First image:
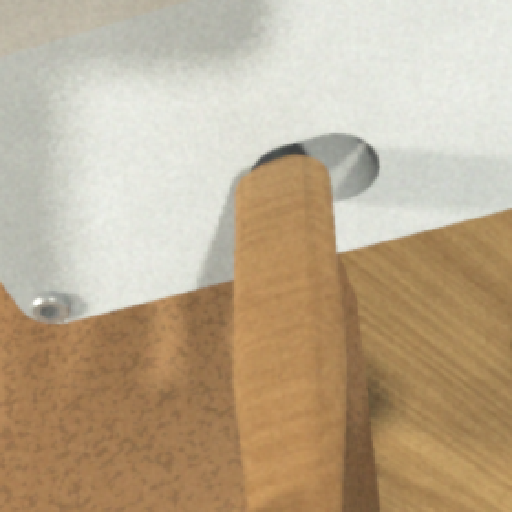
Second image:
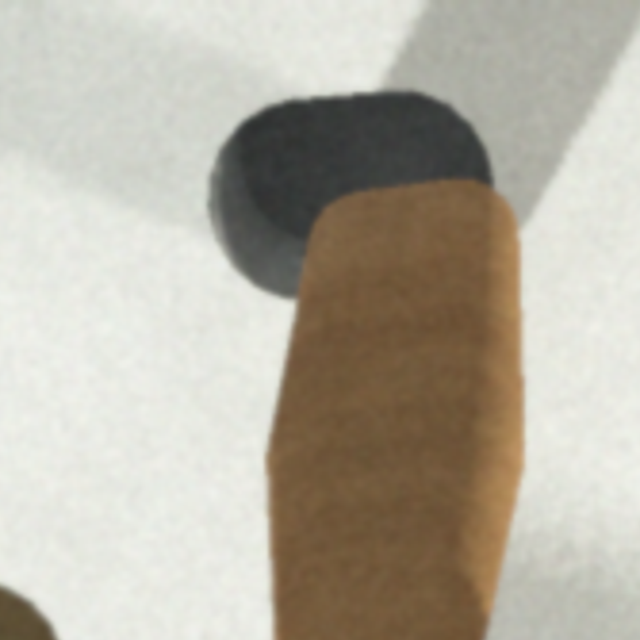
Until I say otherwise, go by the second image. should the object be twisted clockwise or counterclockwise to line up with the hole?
clockwise
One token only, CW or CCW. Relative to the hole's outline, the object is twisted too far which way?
CCW
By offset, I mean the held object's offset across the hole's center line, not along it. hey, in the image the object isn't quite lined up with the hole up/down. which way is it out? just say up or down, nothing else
down
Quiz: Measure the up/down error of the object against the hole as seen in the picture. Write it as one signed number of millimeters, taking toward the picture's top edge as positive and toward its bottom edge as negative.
-2.3 mm
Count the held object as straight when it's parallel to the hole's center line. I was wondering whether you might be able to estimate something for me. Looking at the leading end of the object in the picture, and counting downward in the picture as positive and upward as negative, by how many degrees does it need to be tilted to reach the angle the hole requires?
+9.0°
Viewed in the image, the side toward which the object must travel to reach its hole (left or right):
Left
